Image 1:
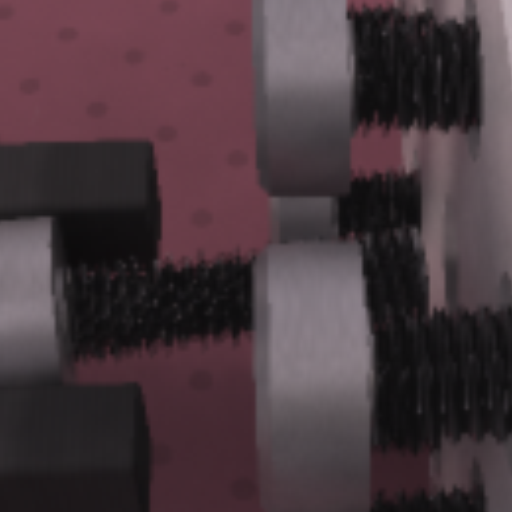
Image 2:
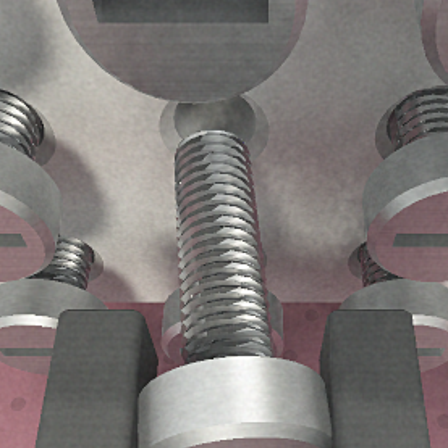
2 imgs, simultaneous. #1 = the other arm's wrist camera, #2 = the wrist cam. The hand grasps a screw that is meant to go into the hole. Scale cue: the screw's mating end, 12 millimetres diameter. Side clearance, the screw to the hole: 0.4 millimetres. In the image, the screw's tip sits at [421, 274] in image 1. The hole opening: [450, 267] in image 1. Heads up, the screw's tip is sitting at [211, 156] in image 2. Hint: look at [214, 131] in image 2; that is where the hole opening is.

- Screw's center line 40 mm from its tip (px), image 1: [72, 315]
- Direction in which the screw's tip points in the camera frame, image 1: [0.99, -0.11, 0.08]
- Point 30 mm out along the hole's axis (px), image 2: [206, 295]
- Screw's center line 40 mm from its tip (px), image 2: [232, 392]
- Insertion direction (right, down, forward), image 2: [0.00, -0.88, 0.48]
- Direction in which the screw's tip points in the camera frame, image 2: [-0.10, -0.88, 0.47]
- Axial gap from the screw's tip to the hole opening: 3 mm
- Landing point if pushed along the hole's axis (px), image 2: [212, 141]
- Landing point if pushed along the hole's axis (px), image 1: [449, 274]

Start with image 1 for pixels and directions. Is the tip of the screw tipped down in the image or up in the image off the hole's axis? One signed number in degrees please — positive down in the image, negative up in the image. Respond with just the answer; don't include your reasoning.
-5

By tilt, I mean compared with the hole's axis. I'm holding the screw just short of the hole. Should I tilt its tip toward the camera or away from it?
Toward the camera.

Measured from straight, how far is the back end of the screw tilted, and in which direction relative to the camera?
3°, toward the camera

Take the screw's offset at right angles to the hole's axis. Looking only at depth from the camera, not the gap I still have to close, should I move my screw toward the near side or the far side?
Toward the near side.

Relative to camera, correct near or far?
Near
